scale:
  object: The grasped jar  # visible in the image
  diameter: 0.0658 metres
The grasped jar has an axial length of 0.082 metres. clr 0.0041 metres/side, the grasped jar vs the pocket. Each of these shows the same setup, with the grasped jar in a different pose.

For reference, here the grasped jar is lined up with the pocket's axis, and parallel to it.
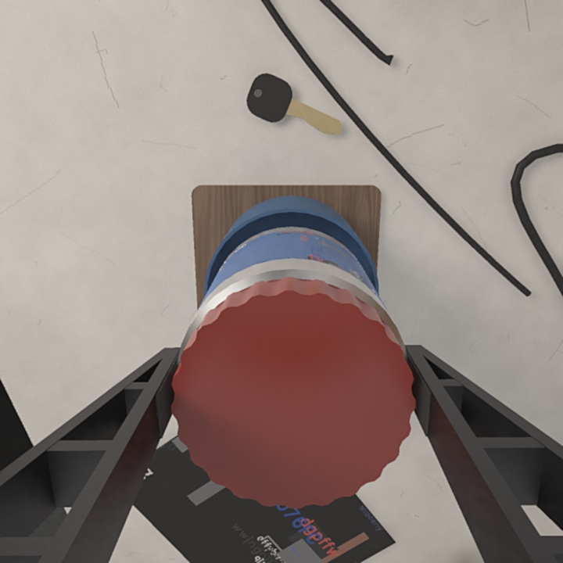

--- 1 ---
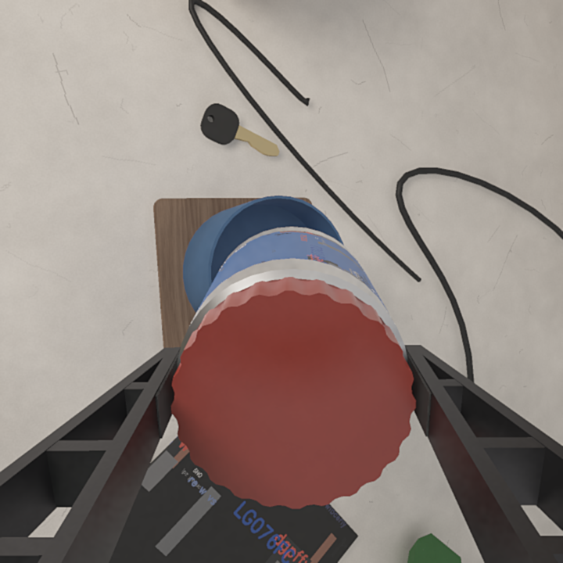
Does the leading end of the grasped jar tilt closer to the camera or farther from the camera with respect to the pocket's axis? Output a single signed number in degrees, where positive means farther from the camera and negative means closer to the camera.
25

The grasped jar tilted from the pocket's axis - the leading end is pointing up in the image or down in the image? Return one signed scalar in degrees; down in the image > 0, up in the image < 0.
-17

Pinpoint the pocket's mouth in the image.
[283, 273]

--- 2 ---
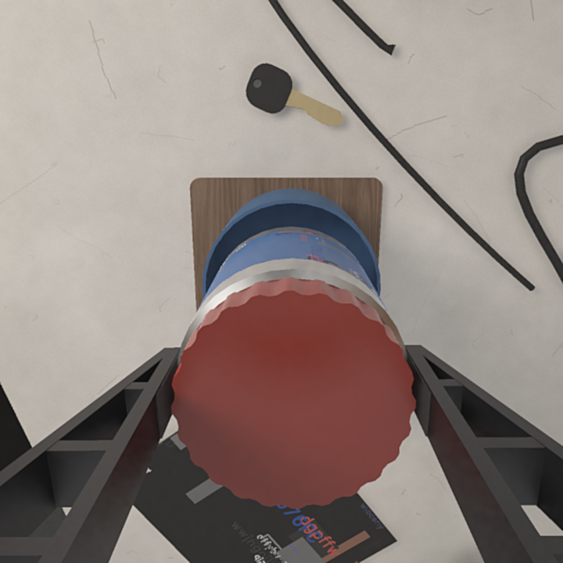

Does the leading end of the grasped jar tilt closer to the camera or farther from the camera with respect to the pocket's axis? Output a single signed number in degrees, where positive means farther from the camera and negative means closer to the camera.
0

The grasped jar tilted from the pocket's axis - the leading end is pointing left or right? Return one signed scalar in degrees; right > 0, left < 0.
0

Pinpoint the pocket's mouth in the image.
[291, 289]
